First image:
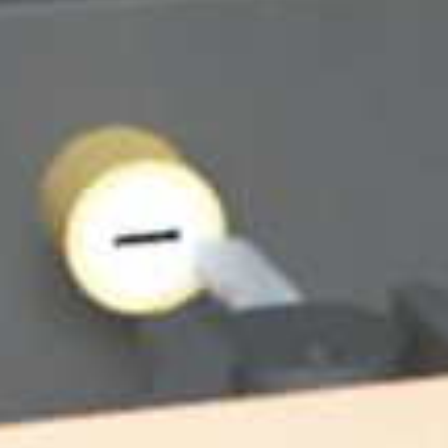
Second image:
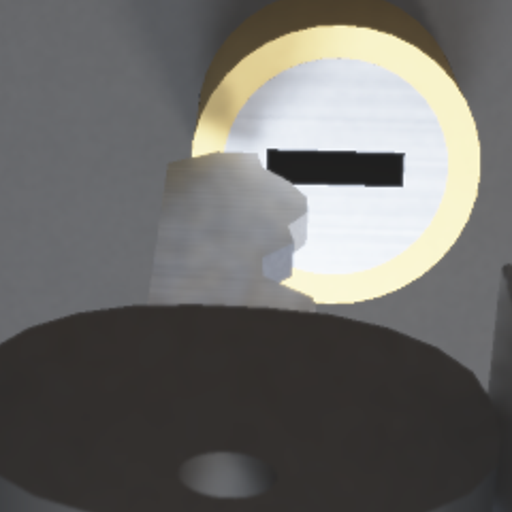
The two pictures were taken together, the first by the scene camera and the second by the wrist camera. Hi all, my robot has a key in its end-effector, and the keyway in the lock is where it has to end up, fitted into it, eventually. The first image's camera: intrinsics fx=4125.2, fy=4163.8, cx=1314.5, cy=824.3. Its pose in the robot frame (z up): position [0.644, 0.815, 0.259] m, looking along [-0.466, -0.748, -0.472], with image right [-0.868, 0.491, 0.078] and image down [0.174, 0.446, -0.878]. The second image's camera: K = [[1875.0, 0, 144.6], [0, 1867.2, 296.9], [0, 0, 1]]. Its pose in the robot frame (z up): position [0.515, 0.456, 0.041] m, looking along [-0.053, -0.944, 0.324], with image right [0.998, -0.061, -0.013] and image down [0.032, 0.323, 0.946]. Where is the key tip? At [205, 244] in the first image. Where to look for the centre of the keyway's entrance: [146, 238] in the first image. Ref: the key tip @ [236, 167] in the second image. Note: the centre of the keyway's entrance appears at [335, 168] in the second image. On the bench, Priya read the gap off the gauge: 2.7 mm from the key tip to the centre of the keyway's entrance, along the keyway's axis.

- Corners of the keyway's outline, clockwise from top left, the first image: [109, 232], [182, 224], [183, 243], [110, 251]
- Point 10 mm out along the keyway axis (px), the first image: [169, 266]
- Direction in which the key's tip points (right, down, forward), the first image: [-0.49, -0.41, 0.77]
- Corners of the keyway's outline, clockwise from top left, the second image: [267, 148], [404, 152], [402, 187], [265, 183]
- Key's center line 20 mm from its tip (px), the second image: [233, 278]
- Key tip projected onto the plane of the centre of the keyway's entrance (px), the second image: [237, 156]
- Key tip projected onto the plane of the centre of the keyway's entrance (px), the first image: [198, 236]
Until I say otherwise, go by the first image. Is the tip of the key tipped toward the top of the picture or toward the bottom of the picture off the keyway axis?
Down
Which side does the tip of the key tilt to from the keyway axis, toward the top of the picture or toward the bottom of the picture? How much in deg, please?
3 degrees down
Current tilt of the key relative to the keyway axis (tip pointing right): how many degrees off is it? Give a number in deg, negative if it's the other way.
0
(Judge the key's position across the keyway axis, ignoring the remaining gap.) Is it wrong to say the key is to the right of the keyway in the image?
No
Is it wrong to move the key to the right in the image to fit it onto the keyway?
Yes
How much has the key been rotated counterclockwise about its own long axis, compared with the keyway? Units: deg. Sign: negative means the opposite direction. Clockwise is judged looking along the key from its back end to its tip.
-1
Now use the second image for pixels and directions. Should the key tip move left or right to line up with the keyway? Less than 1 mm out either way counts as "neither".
Right
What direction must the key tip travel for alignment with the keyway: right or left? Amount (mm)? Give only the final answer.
6 mm right
